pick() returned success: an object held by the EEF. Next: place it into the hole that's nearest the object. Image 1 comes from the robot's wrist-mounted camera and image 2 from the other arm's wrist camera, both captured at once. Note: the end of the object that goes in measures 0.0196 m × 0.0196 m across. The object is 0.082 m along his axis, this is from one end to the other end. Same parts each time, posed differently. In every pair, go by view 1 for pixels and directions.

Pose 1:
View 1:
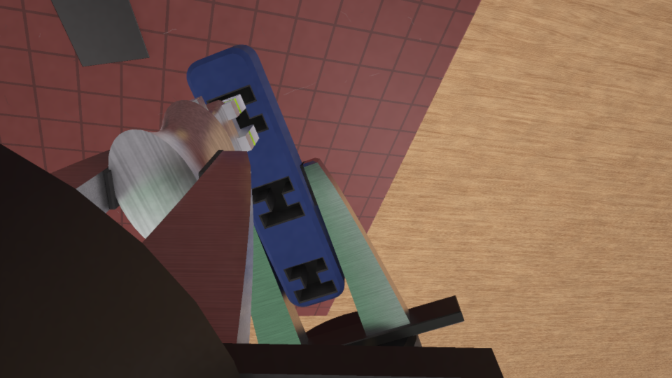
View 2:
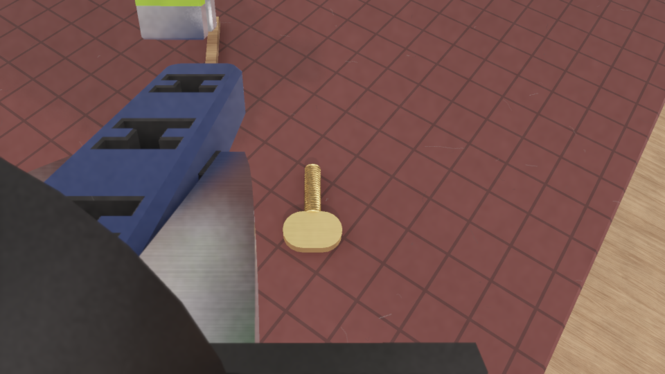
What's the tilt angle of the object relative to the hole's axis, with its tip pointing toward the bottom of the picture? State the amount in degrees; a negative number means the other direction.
0
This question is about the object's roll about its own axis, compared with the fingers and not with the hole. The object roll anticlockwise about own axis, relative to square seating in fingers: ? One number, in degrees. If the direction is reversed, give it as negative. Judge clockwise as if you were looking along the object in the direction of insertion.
21
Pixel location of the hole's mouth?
[237, 115]
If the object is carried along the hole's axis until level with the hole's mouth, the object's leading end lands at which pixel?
[237, 115]

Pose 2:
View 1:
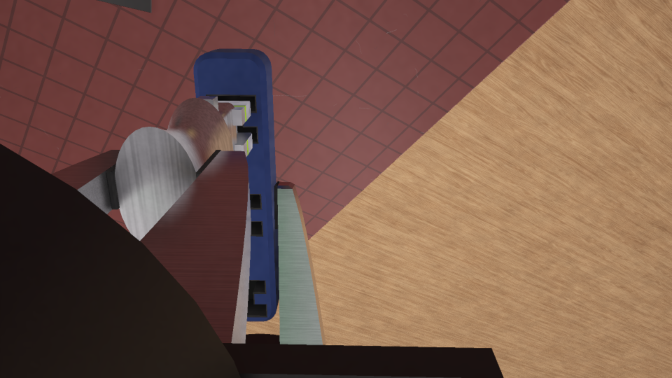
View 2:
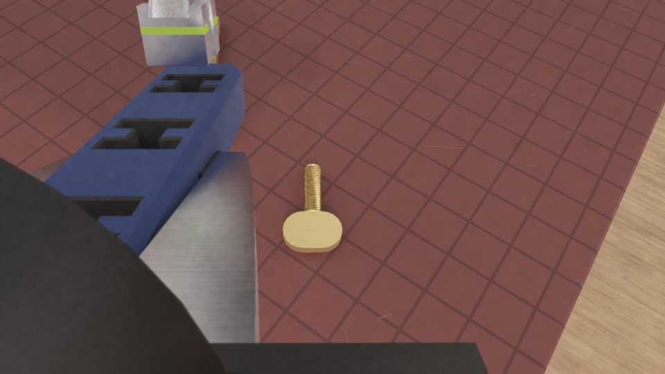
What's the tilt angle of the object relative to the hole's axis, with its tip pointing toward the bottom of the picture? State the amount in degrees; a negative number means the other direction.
0
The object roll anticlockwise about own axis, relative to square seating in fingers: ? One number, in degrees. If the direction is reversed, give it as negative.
0
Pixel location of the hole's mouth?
[232, 119]
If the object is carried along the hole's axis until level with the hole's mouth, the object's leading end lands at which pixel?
[232, 119]

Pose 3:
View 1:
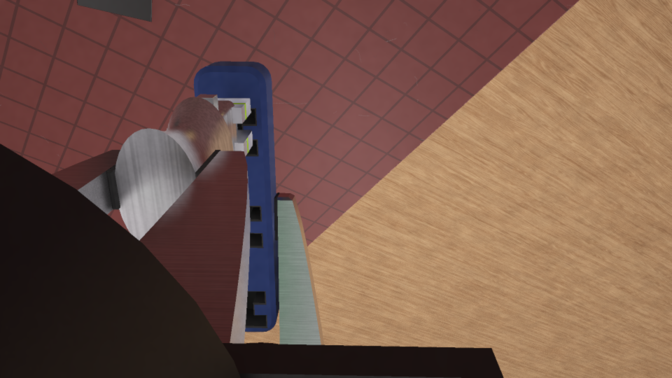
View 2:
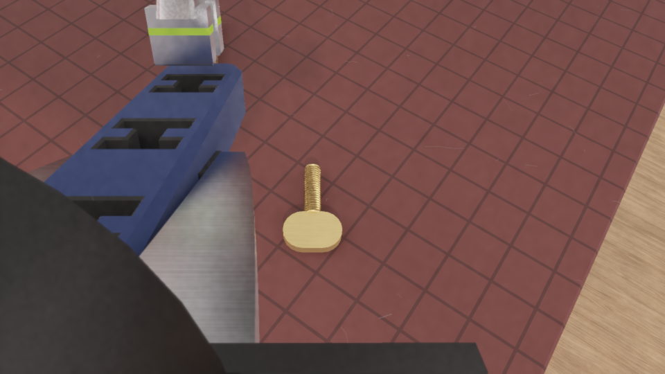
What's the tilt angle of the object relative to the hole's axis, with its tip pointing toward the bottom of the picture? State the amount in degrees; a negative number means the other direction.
-1
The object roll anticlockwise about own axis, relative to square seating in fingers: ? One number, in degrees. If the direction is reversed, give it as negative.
0
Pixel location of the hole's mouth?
[232, 132]
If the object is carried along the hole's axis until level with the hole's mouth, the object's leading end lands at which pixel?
[231, 117]

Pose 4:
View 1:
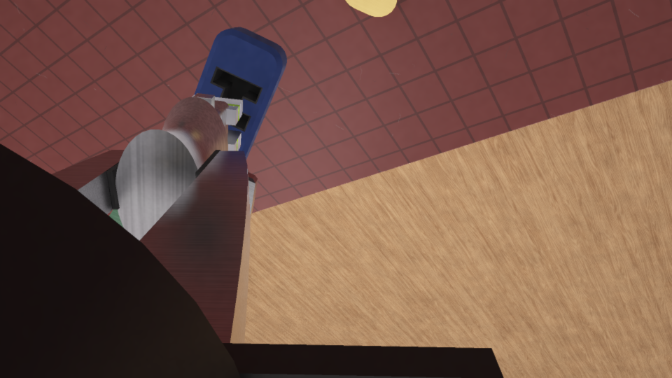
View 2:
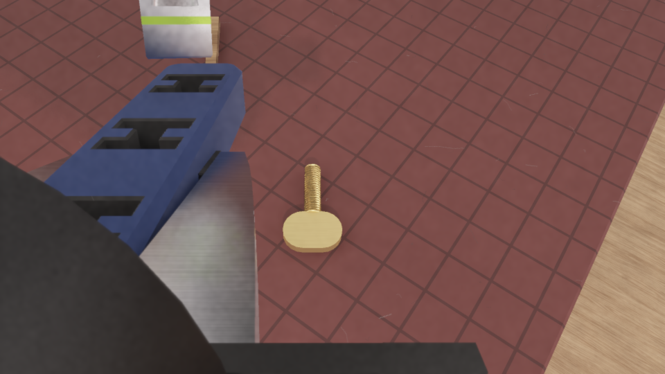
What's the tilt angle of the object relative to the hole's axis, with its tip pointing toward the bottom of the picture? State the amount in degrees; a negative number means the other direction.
-1
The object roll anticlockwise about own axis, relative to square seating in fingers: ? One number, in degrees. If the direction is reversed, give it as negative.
-7
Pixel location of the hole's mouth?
[230, 99]
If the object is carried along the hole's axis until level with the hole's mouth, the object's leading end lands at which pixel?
[225, 113]

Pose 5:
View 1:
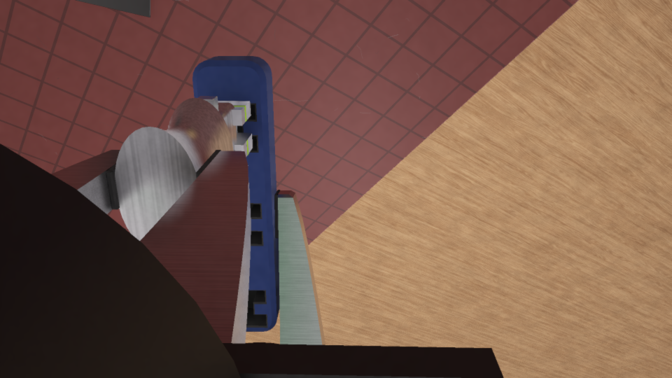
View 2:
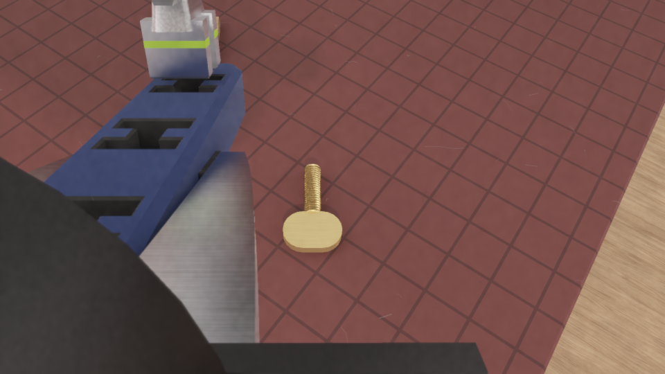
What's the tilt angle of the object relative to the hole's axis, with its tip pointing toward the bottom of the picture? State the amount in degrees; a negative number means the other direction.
0
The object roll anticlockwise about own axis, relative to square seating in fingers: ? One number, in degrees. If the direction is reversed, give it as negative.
0
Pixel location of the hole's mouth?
[232, 128]
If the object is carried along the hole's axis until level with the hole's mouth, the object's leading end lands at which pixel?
[230, 122]
